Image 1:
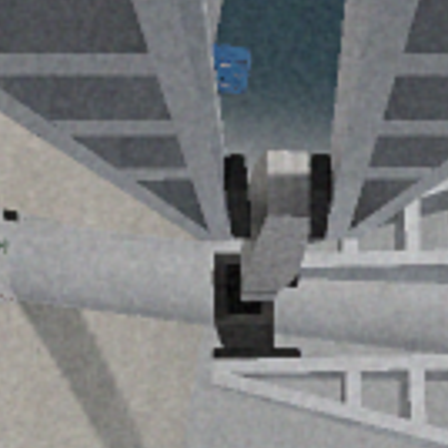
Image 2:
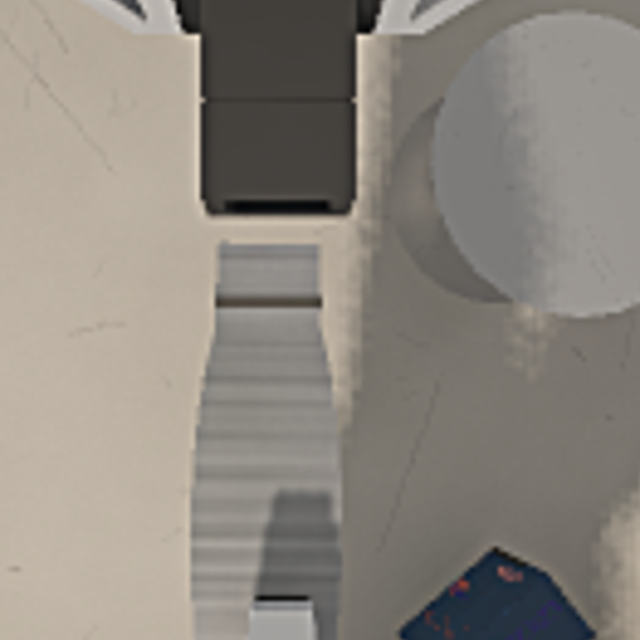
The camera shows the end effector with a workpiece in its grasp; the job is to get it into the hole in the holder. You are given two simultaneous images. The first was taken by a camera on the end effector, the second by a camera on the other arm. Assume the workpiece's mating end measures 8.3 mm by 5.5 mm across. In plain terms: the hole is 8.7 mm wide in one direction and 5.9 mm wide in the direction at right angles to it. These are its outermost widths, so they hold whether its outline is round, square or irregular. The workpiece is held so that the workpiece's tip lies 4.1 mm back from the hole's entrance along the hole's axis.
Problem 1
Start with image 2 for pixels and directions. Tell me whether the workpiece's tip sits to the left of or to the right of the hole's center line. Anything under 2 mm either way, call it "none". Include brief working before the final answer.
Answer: Tip at [269, 251], hole at [278, 207]
Gap along the axis ≈ 4.1 mm
Pushed straight in, it lands at [269, 202]
Its miss has a component of 9.2 px to the left
Scale that way ≈ 11.99 px/mm
Offset = 9.2 / 11.99 = 0.8 mm
=> none

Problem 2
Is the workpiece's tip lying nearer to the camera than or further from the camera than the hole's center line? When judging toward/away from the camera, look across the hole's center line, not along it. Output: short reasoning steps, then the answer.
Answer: Image 2: tip at [269, 251], hole at [278, 207]
Image 1: tip at [257, 276], hole at [243, 288]
Let g be the gap along the axis, d the offset away from image 2's camera, and s the offset to the right in image 2
s ≈ -0.8 mm
In image 2 it looks 3.6 mm out along the axis: 0.99 g + 0.16 d = 3.6
In image 1 it looks 2.5 mm across the axis (right is positive): -0.99 d - 0.16 s = 2.5
Solving: g = 4.0 mm, d = -2.4 mm
=> Nearer

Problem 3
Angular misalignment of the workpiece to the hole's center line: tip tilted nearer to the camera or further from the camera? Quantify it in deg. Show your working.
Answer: If it were straight, the workpiece would be seen about 83° from end-on
It's seen about 75° from end-on
Its rear end leans 83 - 75 = 8° nearer to the camera, so its tip points further from the camera
=> 8 degrees further

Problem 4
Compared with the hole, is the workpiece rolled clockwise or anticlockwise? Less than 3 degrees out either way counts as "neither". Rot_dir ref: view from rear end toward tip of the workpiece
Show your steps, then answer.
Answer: Across its tip, its midline runs from [221, 251] to [317, 252]
Matched to the hole, that would run from [221, 251] to [317, 252]
So it's rolled about 0°
=> neither
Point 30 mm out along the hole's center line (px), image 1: [232, 224]
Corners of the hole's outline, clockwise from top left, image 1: [225, 263], [260, 263], [261, 313], [226, 313]
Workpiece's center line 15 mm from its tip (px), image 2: [267, 434]
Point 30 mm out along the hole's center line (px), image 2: [278, 568]
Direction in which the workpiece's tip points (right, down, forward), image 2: [0.01, -0.98, 0.21]
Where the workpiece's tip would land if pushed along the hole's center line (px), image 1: [257, 284]

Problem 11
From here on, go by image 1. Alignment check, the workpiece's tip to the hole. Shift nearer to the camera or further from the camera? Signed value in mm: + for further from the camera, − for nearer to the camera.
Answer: -0.5

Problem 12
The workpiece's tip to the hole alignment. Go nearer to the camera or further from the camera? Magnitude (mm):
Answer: 0.5 mm nearer
